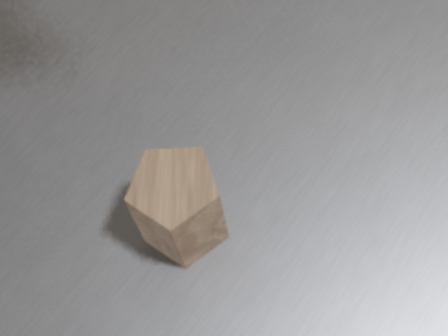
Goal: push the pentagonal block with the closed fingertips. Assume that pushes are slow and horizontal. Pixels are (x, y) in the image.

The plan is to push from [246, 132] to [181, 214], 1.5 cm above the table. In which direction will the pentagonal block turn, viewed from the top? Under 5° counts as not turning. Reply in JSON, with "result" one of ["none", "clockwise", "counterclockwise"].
{"result": "none"}
